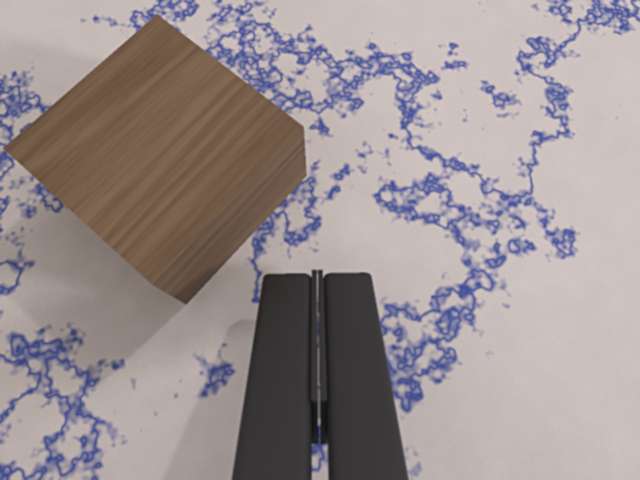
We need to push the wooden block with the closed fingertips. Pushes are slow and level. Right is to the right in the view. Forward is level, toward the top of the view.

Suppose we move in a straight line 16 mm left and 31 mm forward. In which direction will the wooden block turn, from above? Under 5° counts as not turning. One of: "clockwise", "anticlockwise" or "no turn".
anticlockwise

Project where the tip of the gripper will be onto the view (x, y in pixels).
(253, 165)

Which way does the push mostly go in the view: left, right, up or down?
up

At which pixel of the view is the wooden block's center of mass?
(172, 163)

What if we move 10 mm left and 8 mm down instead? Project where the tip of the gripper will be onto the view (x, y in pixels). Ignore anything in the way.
(275, 295)

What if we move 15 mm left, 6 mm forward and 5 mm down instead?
(254, 268)
